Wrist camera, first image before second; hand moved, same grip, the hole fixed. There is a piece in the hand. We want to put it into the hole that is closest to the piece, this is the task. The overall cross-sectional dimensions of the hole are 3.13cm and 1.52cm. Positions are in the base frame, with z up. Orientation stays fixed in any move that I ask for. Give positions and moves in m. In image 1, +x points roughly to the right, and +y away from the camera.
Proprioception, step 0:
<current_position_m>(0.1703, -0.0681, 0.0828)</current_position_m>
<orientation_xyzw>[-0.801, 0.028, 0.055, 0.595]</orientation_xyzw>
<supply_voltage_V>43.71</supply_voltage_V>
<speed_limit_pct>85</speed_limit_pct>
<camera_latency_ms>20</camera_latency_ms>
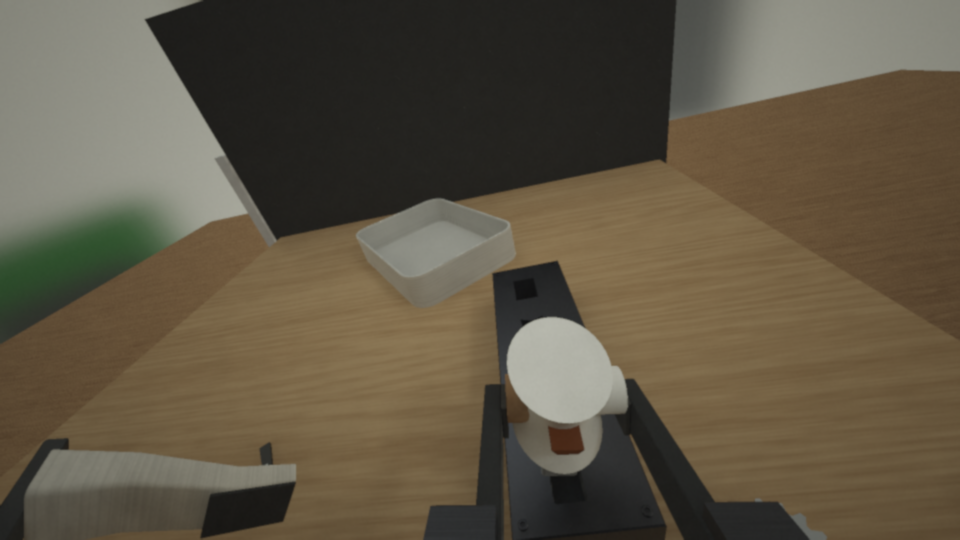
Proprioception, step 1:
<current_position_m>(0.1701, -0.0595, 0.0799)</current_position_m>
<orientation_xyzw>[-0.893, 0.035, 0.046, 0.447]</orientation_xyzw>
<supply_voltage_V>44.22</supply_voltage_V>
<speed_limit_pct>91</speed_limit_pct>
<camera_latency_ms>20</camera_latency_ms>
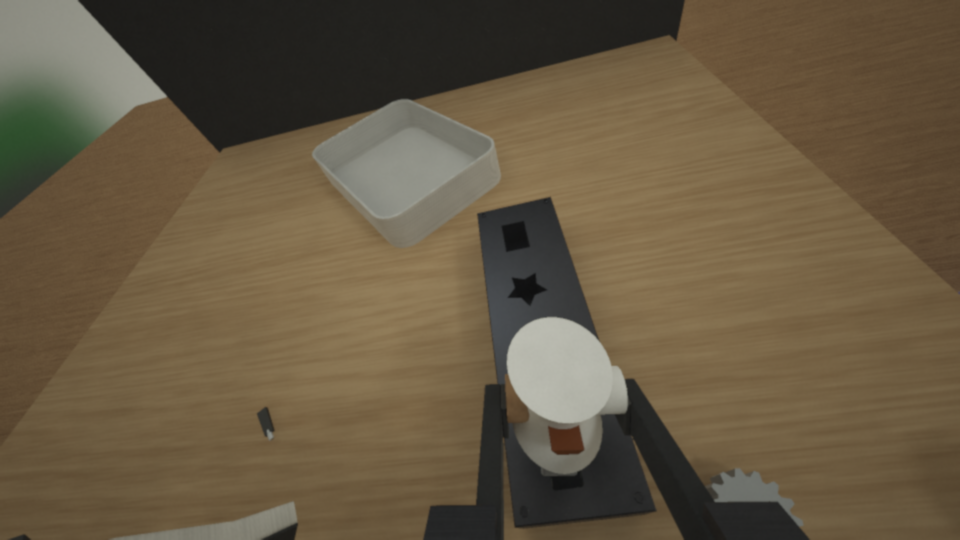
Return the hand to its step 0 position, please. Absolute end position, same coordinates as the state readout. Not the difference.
(0.1703, -0.0681, 0.0828)
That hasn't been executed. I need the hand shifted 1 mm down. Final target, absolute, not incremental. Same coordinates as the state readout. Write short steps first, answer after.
Now at (0.1701, -0.0595, 0.0799)
Move by (0.0000, 0.0000, -0.0010)
x: 0.1701 + 0.0000 = 0.1701
y: -0.0595 + 0.0000 = -0.0595
z: 0.0799 - 0.0010 = 0.0789
Answer: (0.1701, -0.0595, 0.0789)
